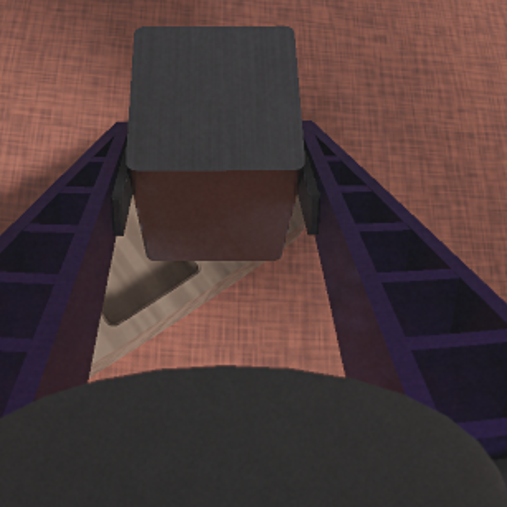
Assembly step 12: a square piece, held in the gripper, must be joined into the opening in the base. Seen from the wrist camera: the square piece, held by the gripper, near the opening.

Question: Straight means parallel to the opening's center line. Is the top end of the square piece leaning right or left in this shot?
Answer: Left.
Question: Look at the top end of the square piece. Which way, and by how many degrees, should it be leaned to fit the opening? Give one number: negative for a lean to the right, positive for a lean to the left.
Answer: -9°
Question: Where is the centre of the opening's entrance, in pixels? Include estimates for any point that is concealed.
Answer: (126,253)
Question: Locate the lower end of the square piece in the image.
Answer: (214,199)
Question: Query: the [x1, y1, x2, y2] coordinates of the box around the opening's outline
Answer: [52, 185, 201, 325]
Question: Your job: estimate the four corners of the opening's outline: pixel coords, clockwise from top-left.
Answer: (52,237), (140,185), (201,268), (111,325)
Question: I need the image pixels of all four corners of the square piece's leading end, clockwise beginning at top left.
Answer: (150,141), (276,141), (282,260), (145,260)
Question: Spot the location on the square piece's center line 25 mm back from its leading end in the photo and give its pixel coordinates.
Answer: (214,156)
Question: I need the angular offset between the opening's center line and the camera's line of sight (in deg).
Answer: 19°
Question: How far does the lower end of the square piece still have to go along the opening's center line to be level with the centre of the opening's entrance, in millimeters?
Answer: 54.1 mm
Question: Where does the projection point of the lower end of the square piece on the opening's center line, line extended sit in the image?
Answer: (136,190)
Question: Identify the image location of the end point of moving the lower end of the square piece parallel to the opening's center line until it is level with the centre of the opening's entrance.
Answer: (188,260)
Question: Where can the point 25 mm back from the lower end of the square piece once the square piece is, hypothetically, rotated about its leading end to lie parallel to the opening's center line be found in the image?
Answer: (230,159)
